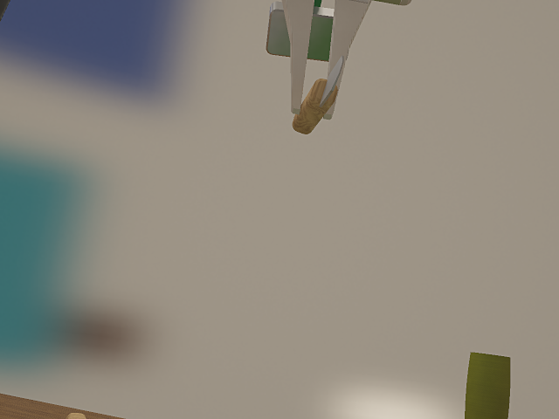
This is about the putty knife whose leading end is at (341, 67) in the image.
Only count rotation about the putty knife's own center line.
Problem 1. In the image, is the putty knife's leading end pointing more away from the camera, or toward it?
toward
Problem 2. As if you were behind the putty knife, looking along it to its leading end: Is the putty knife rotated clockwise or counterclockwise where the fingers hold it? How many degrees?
counterclockwise, 9.1 degrees
